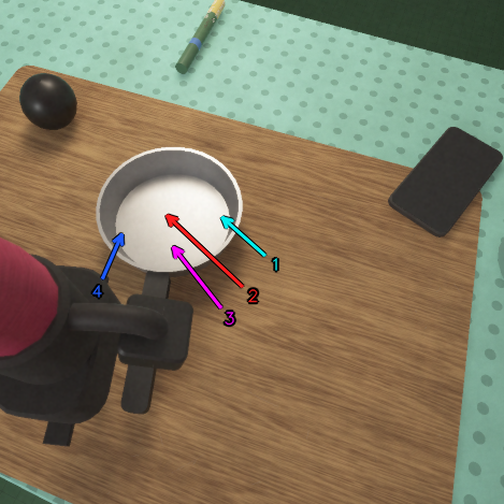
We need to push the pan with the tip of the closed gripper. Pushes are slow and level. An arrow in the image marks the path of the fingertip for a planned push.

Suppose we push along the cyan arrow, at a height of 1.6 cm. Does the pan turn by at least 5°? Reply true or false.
true
